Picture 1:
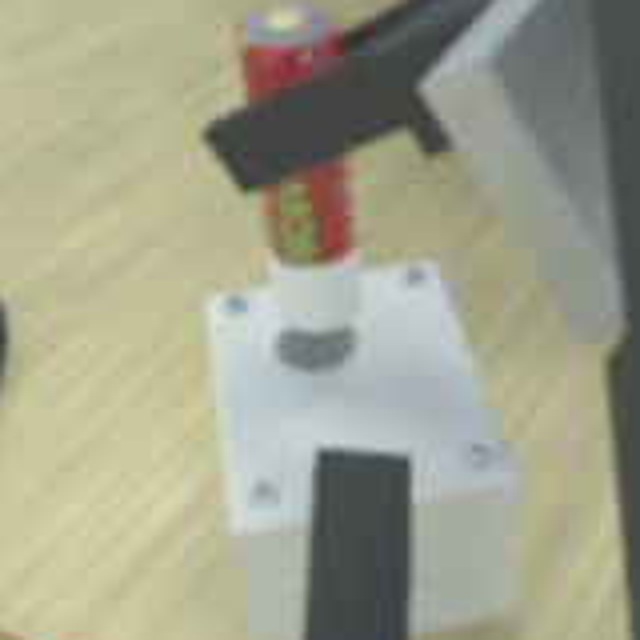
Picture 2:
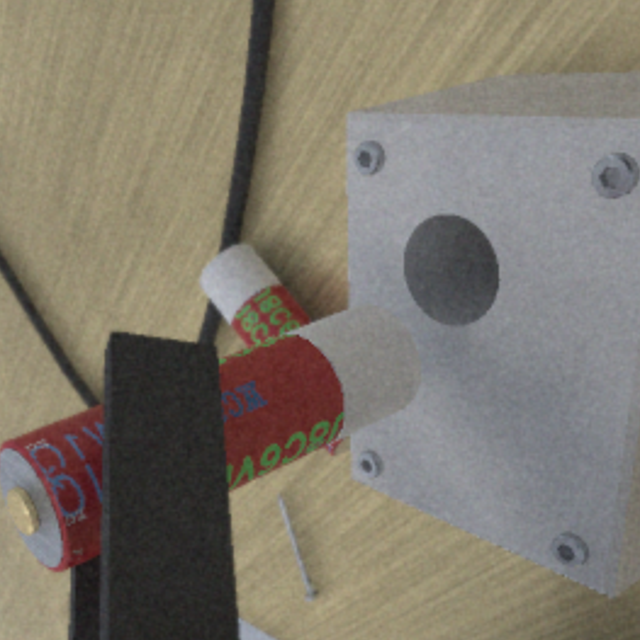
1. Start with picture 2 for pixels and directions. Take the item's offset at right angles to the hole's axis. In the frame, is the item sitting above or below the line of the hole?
Below
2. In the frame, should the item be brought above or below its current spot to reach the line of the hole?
Above
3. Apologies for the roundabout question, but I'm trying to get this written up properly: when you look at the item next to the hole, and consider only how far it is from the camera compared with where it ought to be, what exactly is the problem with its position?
It's too far from the camera
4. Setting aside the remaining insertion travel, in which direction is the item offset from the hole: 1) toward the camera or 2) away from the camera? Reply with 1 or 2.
2
